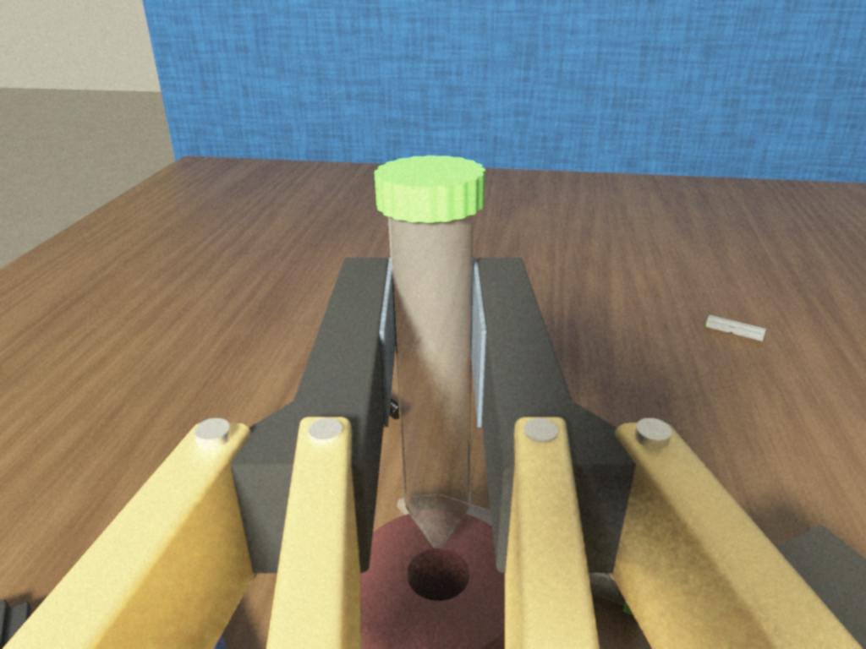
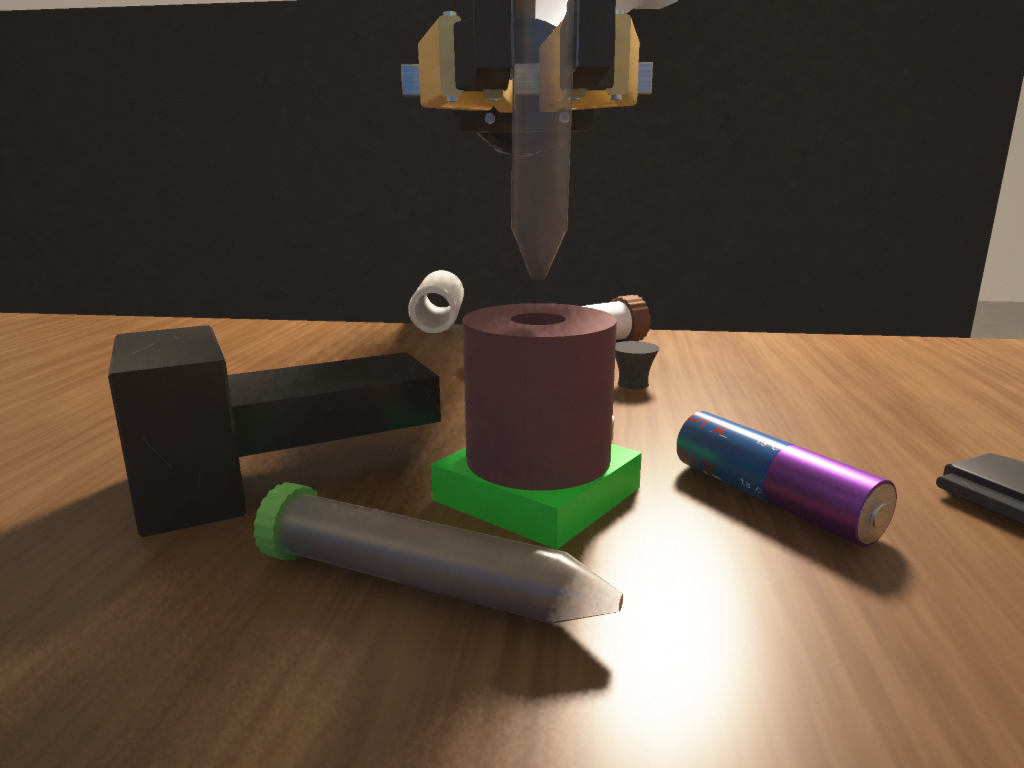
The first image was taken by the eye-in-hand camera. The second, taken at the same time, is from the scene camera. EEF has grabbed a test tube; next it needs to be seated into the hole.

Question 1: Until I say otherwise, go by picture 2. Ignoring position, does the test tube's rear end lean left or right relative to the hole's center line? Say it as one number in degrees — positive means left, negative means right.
-1
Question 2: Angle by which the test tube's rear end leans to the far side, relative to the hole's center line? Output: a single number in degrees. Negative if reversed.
-1
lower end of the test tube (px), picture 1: [438, 541]
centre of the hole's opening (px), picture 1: [438, 573]
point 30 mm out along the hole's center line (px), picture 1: [437, 494]
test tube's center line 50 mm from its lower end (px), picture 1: [434, 388]
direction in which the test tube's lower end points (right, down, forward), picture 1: [0.02, 0.87, 0.49]
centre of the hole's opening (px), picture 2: [538, 318]
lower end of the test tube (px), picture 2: [538, 278]
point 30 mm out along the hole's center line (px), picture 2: [538, 221]
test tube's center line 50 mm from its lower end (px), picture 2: [542, 104]
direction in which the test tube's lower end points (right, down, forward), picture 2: [-0.01, 0.94, 0.33]
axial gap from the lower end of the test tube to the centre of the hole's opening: 13 mm
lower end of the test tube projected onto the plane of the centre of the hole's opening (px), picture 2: [537, 318]
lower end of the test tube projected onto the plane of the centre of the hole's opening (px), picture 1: [438, 573]
